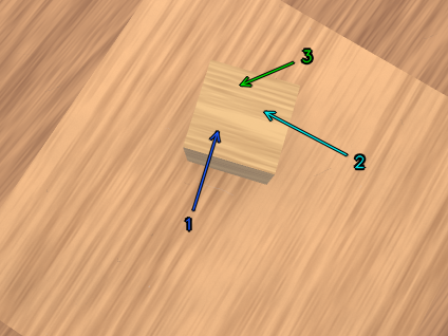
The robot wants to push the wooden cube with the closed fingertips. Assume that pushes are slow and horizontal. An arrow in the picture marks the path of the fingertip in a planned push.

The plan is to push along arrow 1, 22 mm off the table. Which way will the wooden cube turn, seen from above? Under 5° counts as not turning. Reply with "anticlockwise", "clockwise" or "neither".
clockwise
